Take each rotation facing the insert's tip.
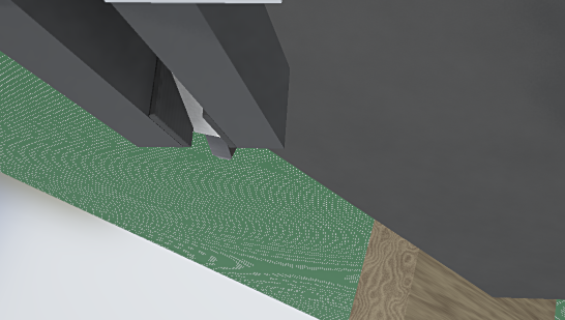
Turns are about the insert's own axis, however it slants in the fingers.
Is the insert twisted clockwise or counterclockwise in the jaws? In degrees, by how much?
counterclockwise, 12°
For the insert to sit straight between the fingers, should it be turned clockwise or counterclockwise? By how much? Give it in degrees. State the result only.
clockwise, 12°
